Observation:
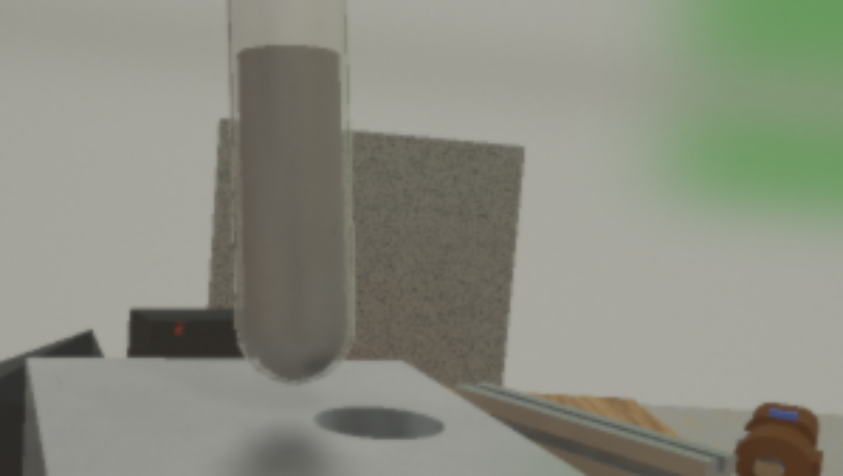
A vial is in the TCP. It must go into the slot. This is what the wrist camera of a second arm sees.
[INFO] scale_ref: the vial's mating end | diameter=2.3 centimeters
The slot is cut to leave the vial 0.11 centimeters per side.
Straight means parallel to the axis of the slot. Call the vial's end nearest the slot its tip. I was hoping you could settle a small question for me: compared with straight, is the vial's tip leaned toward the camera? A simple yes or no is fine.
Yes
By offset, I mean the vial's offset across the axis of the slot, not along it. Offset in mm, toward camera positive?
-6.1 mm
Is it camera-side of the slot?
No.
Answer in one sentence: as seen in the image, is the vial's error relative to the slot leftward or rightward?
Its error is leftward.
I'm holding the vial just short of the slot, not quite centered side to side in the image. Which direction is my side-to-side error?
Leftward.
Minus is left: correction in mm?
16.2 mm
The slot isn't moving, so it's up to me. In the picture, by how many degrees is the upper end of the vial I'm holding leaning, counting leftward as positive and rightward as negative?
6°
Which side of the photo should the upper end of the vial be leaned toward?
The right.
